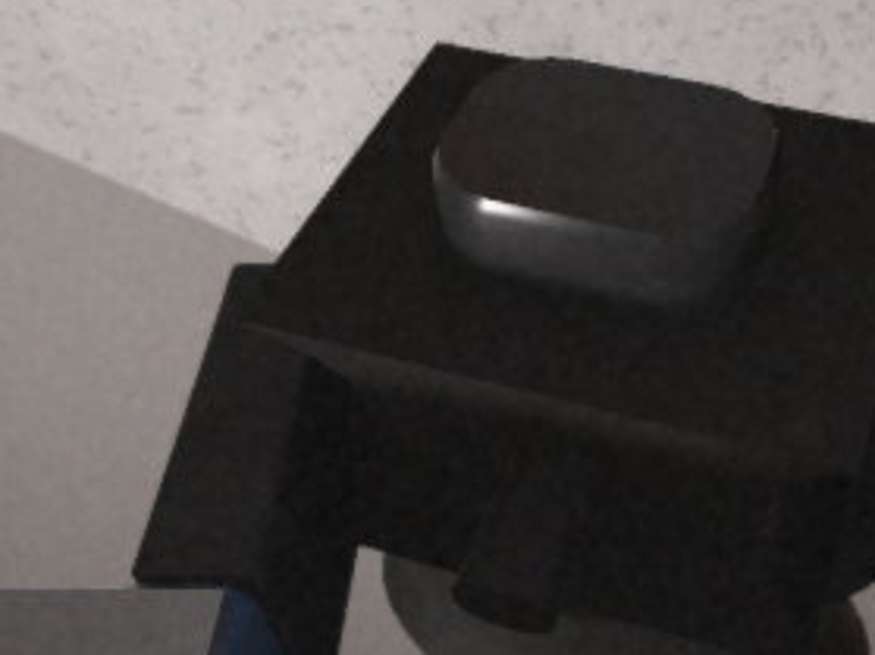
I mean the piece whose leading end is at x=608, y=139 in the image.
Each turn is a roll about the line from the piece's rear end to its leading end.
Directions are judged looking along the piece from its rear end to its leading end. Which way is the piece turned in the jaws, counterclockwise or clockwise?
counterclockwise
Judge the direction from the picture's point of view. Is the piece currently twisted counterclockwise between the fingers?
no
